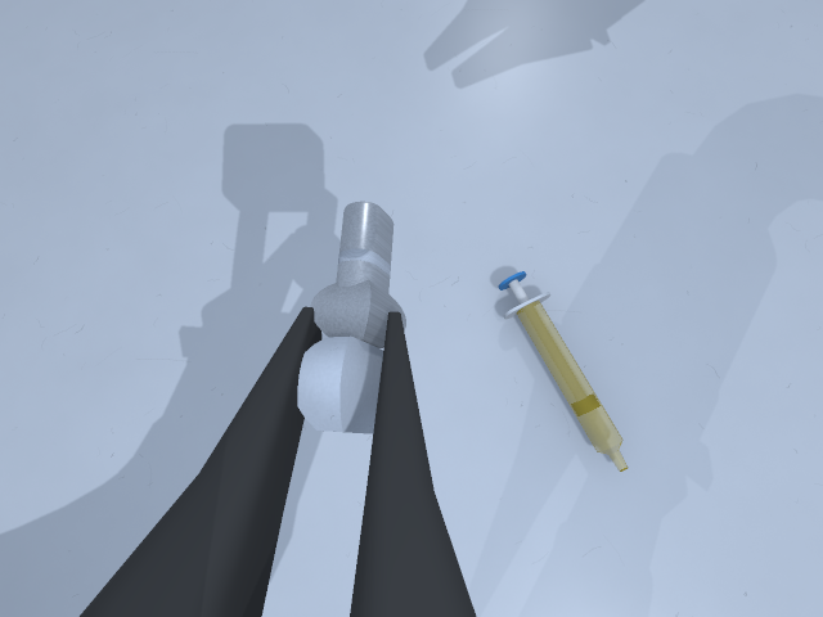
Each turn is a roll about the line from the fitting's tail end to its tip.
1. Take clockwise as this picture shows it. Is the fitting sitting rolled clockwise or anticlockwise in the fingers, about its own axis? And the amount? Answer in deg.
23° anticlockwise

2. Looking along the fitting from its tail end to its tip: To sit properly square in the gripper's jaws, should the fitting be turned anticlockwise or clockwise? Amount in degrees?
23° clockwise
